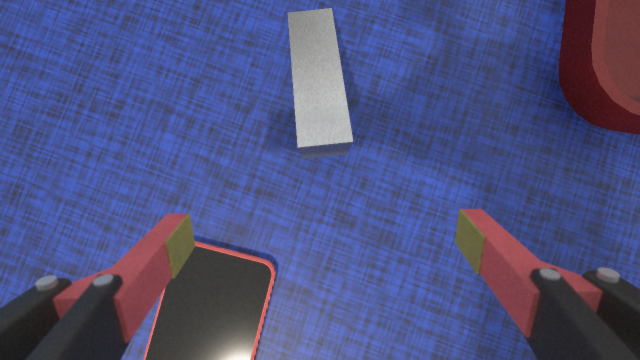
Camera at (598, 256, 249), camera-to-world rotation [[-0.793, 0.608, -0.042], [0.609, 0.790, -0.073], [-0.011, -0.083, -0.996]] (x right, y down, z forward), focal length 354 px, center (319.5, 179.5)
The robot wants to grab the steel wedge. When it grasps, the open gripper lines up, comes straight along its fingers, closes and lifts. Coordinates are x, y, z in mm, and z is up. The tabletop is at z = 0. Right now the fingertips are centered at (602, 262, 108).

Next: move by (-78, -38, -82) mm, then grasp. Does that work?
No

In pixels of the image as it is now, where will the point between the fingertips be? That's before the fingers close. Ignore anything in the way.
(384, 99)

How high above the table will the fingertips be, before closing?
27 mm

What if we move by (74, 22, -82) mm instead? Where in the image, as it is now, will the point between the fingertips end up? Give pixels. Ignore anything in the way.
(250, 323)

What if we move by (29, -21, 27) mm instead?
(211, 235)

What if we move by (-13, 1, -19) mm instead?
(347, 209)

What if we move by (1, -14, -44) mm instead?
(306, 202)

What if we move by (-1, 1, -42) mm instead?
(326, 223)

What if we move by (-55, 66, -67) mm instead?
(470, 254)

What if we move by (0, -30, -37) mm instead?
(288, 176)

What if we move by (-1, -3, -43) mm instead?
(322, 218)
